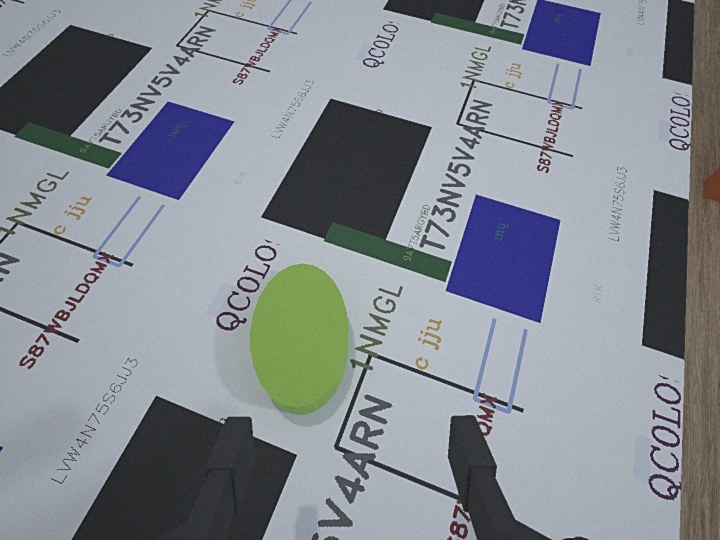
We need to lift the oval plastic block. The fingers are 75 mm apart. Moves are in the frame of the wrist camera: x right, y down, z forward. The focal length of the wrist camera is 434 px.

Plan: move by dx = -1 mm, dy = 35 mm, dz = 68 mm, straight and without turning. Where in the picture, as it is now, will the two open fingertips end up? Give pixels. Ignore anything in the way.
(282, 455) and (420, 454)

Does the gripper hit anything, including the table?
No
